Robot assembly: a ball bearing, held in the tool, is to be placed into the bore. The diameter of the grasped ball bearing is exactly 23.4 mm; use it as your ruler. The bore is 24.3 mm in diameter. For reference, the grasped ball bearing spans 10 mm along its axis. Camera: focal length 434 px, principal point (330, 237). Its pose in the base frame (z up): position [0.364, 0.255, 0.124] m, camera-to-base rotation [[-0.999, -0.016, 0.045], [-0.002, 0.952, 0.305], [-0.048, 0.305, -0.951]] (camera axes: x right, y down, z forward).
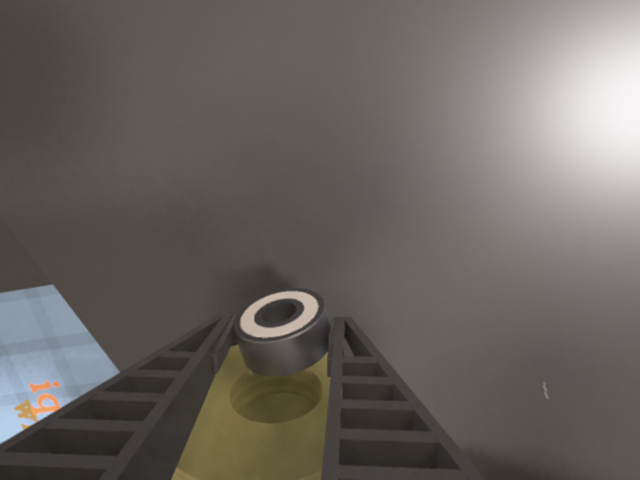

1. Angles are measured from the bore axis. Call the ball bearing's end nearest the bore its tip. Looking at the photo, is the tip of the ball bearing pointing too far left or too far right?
It's pointing too far right.

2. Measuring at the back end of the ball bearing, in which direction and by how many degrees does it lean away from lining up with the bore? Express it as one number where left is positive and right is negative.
+10.7°

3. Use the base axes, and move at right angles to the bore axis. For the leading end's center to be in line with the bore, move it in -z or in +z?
+z

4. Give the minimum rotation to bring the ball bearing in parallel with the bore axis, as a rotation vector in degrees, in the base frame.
[6, 0, -10]

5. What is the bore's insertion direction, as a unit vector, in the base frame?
[0.00, 1.00, 0.00]

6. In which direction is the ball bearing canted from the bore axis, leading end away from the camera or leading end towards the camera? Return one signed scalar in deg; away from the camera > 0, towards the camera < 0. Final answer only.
4.7

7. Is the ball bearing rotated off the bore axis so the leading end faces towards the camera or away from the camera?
Away

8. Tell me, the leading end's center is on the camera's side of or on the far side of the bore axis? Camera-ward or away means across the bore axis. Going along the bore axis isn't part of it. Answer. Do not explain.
Far side

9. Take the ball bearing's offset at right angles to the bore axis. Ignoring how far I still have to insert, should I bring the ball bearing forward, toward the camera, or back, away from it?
I should bring it forward.
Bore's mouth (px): (276, 390)
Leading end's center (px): (287, 344)
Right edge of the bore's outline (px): (322, 386)

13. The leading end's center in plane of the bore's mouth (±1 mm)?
No
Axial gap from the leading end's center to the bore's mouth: 12.8 mm
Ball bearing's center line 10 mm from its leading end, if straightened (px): (286, 309)
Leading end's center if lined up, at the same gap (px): (274, 348)
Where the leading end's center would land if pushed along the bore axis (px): (289, 386)
